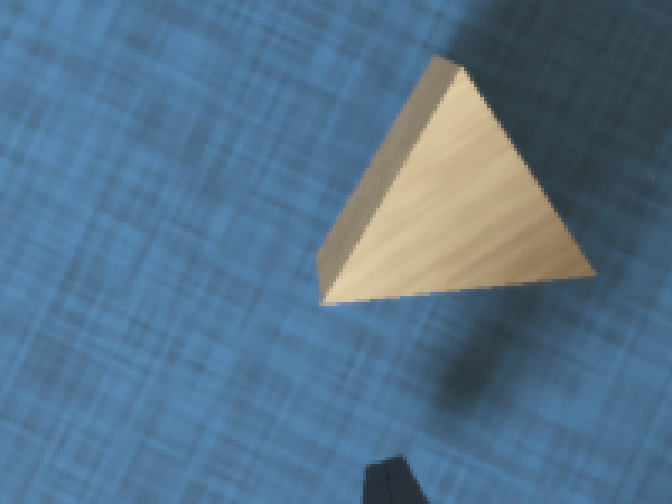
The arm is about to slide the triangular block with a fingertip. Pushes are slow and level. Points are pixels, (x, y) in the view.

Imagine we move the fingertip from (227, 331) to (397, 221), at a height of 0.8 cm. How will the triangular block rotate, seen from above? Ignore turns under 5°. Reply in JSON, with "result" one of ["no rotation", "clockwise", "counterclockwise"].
{"result": "no rotation"}
